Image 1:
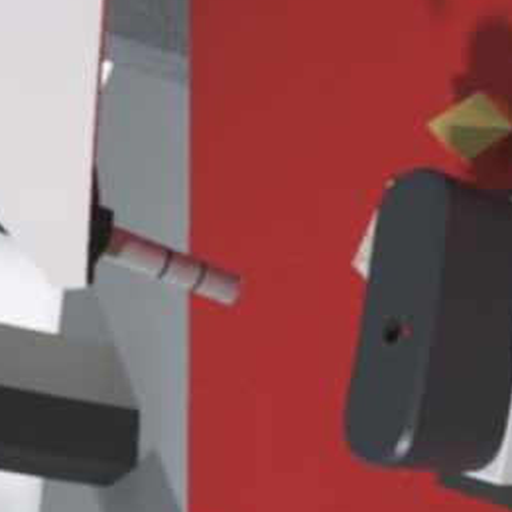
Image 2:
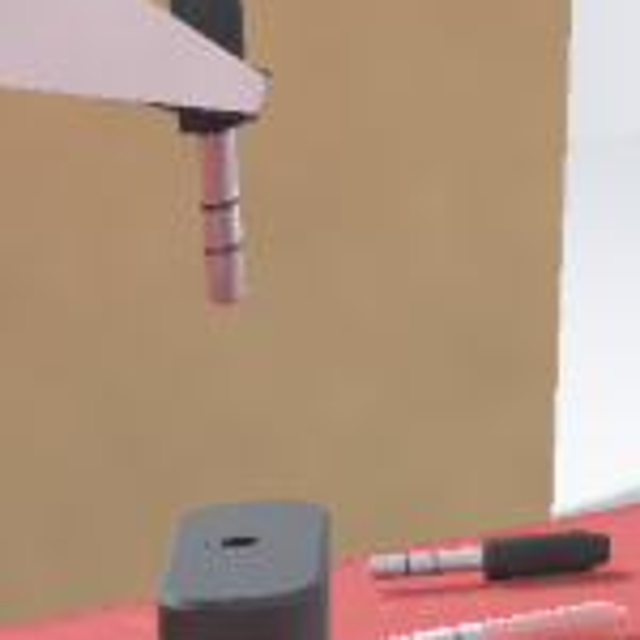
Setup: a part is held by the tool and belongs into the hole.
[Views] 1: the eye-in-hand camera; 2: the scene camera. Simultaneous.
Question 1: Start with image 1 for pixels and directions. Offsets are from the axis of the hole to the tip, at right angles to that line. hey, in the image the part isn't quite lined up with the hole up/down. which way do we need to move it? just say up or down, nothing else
down
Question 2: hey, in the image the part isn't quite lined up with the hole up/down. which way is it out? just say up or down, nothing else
up
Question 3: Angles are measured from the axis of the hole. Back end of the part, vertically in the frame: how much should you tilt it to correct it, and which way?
8°, down
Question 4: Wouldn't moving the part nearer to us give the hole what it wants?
No
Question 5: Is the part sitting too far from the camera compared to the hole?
No
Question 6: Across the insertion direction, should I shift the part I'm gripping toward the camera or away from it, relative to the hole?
I should shift it away from the camera.
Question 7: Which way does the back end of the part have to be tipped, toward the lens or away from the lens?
Away from the lens
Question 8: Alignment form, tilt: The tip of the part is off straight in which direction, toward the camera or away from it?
The tip is off straight by 3° away from the camera.
